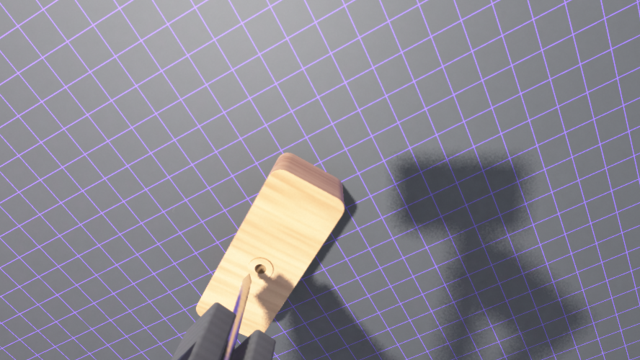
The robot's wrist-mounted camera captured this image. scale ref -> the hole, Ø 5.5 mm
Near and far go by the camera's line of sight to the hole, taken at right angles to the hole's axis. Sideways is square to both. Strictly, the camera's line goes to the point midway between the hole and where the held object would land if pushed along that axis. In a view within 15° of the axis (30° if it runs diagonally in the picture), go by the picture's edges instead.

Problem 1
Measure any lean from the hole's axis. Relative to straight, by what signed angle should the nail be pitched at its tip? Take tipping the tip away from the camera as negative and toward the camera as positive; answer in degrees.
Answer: +5.5°

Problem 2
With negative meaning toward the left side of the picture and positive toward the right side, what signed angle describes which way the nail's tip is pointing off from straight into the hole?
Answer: -2.8°

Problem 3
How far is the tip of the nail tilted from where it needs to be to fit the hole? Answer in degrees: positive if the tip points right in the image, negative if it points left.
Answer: -2.8°

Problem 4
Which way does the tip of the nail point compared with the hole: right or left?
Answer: Left

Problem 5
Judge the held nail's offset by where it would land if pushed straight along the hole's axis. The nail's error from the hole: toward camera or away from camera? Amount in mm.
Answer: Toward camera, 2 mm.

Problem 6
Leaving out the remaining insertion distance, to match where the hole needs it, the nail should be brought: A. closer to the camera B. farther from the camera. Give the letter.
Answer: B

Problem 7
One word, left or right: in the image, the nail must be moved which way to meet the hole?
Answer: right
